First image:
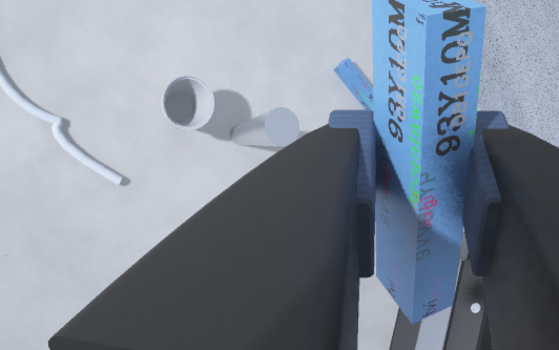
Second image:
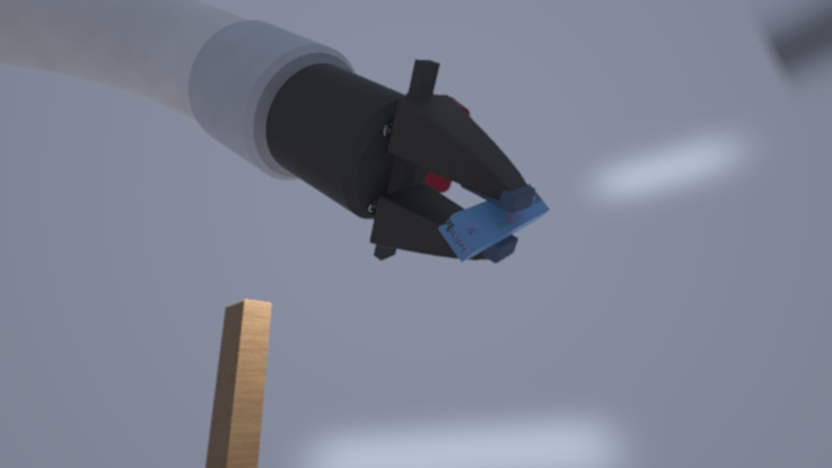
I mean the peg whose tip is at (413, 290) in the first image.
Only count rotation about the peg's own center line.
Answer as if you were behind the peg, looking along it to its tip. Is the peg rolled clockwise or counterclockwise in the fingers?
counterclockwise

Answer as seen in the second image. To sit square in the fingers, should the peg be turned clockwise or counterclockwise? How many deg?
counterclockwise, 28°

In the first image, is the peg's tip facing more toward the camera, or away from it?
away

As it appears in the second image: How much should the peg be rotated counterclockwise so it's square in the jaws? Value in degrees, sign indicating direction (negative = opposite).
28

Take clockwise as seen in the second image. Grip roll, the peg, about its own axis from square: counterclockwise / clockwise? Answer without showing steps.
clockwise
